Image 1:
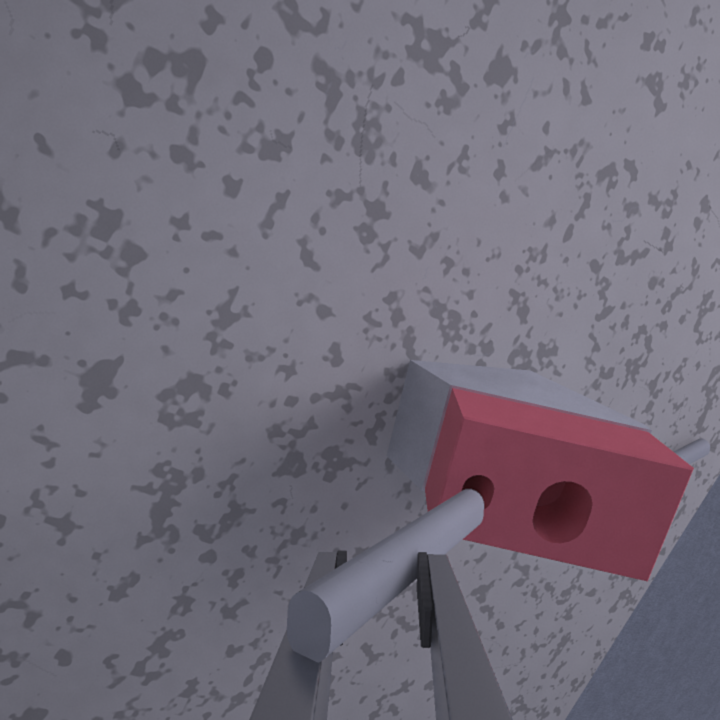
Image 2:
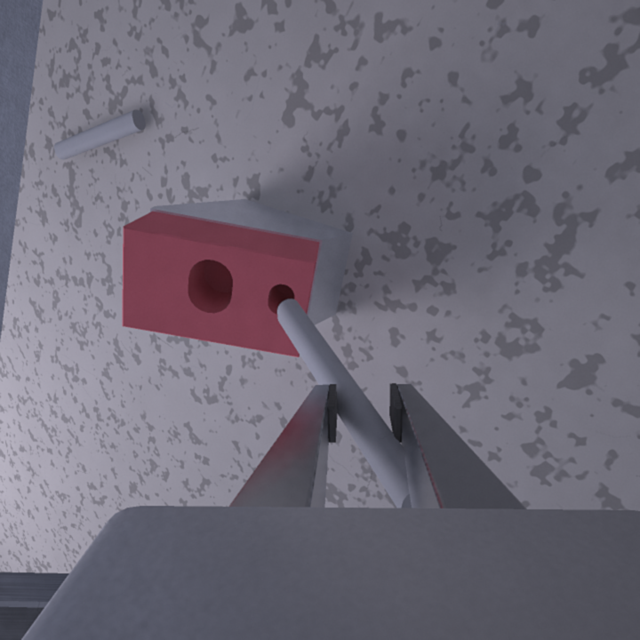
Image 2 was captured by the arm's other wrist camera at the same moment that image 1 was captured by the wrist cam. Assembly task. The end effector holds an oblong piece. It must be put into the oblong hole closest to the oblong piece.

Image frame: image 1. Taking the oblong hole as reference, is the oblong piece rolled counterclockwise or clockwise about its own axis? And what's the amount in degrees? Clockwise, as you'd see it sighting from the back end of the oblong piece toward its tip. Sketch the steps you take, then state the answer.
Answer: Across its tip, its midline runs from (468,527) to (470,489)
Matched to the oblong hole, that would run from (464,525) to (474,490)
So it's rolled about 13° counterclockwise
=> 13 deg counterclockwise
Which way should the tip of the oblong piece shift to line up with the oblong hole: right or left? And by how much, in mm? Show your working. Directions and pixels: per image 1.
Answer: Tip at (469,508), oblong hole at (477,493)
Gap along the axis ≈ 10.7 mm
Pushed straight in, it lands at (464,491)
Its miss has a component of 11.1 px left
Scale that way ≈ 3.2 px/mm
Offset = 11.1 / 3.2 = 3.5 mm
=> 3.5 mm right
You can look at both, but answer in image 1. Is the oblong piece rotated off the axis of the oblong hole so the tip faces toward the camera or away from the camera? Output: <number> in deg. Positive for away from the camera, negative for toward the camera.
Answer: 22
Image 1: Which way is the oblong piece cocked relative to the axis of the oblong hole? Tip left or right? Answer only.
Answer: right
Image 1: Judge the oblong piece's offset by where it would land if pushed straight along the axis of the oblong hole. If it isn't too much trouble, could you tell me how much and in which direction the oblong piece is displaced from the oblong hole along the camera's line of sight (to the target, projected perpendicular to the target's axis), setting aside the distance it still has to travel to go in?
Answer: 1.9 mm toward the camera
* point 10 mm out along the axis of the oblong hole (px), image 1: (482,509)
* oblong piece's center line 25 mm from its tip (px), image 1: (439,530)
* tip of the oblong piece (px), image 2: (288,312)
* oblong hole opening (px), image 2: (281,299)
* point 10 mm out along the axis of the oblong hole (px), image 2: (278,309)
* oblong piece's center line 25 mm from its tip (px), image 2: (316,353)
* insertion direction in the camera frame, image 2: [0.04, -0.40, 0.92]
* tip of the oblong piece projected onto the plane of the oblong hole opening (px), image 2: (291,301)
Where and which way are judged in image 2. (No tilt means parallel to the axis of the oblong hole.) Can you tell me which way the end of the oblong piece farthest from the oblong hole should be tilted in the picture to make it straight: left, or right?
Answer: Left
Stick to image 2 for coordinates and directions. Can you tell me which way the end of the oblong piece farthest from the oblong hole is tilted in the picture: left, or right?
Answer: Right
